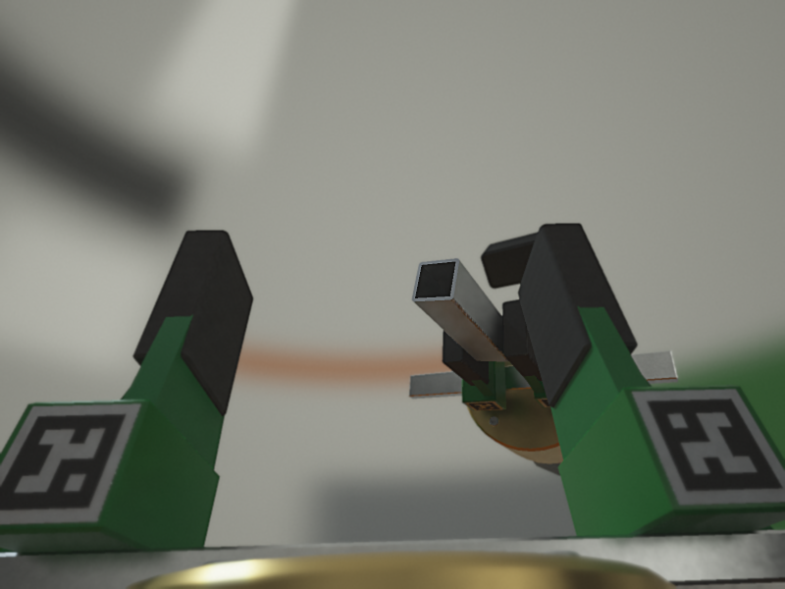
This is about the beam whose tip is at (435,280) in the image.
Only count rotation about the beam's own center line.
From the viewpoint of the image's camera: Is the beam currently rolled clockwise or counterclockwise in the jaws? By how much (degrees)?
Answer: 8° clockwise
